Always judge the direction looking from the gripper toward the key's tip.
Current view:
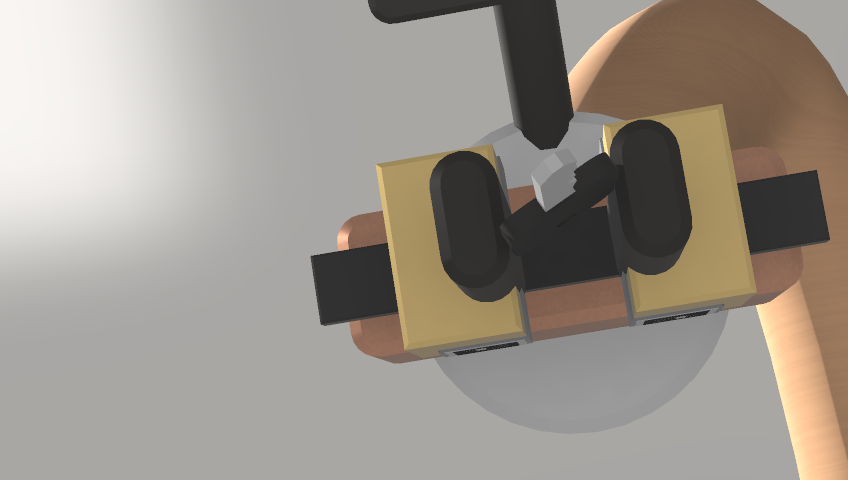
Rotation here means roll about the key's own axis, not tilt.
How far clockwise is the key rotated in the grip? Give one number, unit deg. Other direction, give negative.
25.8

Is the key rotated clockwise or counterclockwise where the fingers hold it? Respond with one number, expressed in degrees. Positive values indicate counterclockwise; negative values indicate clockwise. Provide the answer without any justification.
-25.8
